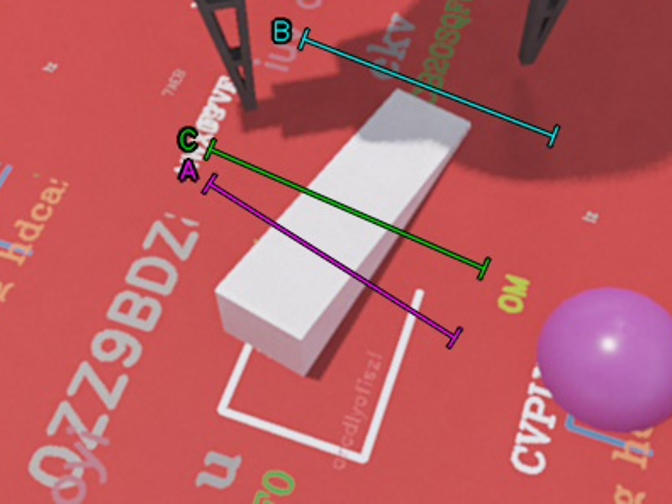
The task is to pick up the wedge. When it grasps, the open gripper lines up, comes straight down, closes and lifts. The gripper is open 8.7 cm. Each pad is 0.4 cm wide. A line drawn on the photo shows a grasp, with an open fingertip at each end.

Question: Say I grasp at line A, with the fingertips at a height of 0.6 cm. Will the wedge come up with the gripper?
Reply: Yes
